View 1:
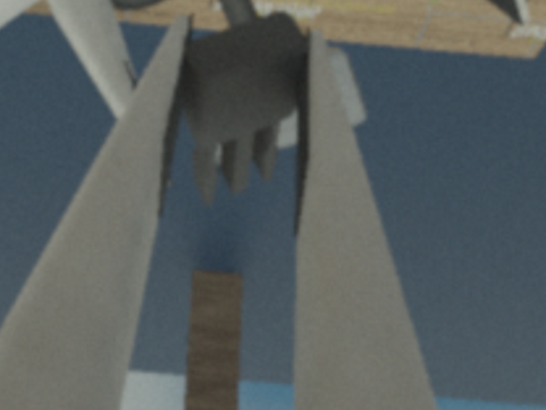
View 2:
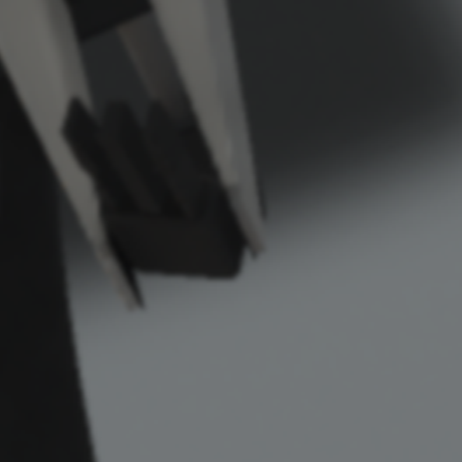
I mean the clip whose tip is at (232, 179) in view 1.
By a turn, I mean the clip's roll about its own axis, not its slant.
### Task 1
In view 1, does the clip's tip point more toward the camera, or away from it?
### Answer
Away

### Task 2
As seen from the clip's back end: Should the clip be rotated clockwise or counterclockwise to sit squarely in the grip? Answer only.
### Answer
Clockwise

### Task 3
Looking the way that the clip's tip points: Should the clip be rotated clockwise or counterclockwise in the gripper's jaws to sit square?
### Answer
Clockwise
